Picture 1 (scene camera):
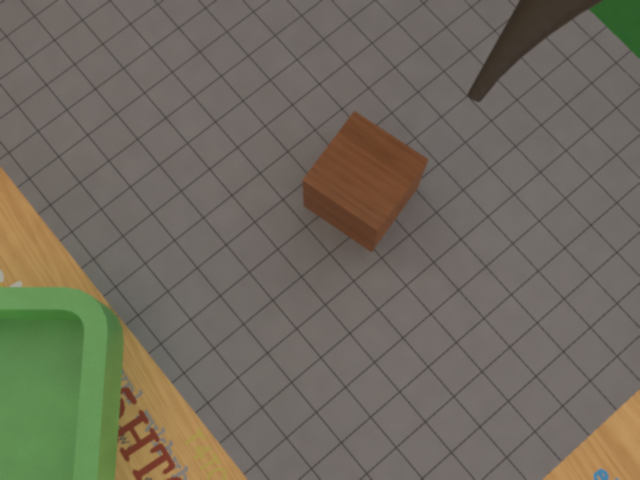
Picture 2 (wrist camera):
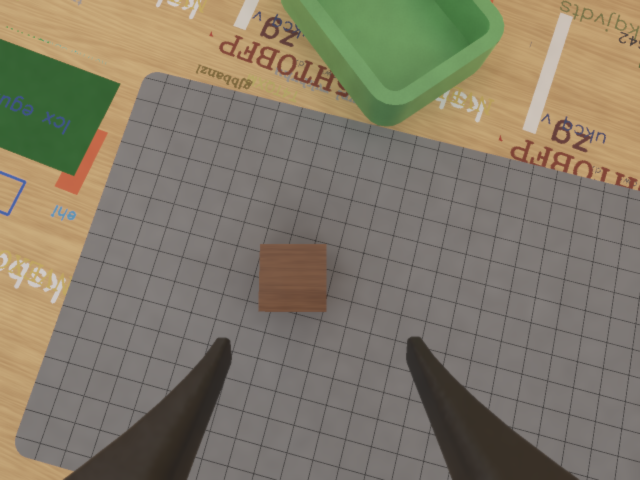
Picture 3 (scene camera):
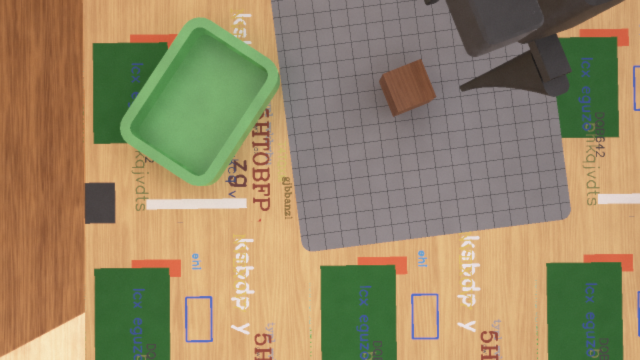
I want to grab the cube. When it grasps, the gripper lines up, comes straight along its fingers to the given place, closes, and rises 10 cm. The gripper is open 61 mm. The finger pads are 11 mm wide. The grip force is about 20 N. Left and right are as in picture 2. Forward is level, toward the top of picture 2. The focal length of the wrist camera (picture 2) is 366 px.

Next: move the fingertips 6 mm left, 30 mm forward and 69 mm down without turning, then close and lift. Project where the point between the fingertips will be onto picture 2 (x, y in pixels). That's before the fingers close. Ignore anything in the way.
(307, 272)

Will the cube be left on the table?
No.

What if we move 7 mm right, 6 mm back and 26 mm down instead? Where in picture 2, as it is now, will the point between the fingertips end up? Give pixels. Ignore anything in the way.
(335, 355)

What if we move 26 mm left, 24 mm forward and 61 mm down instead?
(268, 283)

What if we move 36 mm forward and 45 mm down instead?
(318, 258)

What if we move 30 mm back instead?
(318, 442)
